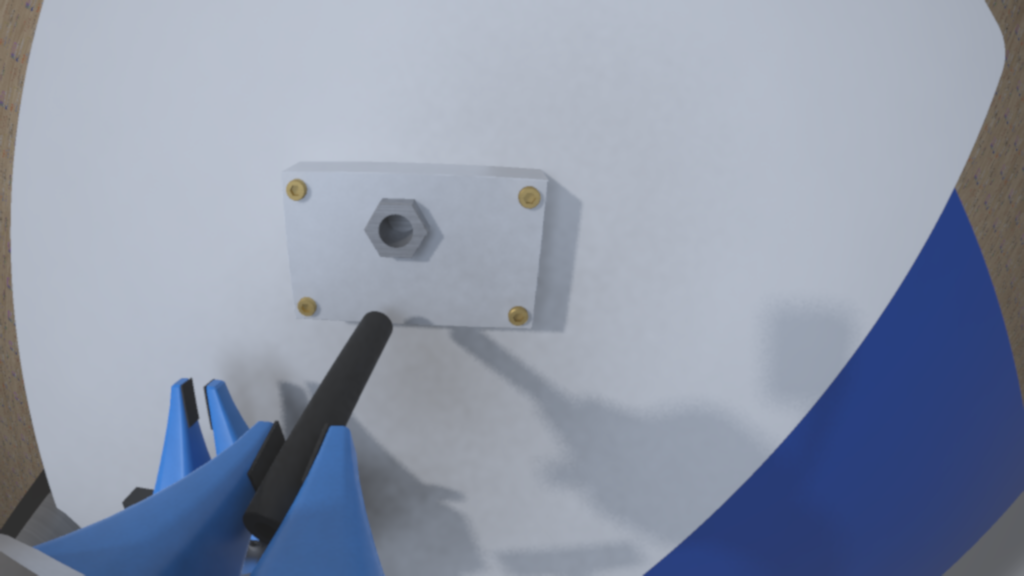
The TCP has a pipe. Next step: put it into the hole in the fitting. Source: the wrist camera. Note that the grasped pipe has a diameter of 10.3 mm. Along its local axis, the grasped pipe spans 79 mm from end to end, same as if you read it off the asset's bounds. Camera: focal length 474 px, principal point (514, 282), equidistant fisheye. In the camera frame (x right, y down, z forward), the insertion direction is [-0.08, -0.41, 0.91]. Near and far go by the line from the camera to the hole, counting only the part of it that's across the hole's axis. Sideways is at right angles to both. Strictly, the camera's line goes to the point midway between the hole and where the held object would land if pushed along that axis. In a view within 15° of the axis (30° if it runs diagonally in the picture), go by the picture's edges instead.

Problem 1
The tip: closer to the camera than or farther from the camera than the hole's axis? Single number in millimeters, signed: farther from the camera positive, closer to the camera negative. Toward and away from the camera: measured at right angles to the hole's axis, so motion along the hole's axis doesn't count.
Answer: 28.1
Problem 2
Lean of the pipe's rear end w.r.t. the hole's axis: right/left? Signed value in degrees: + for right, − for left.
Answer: -6
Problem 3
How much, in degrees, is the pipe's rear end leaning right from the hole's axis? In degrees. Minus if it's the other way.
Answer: -6
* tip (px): (377, 325)
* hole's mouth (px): (395, 231)
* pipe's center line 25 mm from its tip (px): (351, 370)
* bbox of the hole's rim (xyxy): [378, 214, 413, 247]
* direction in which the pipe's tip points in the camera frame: [0.02, -0.39, 0.92]
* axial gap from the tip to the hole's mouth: 7.9 mm
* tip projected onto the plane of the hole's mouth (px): (381, 313)
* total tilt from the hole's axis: 6 degrees
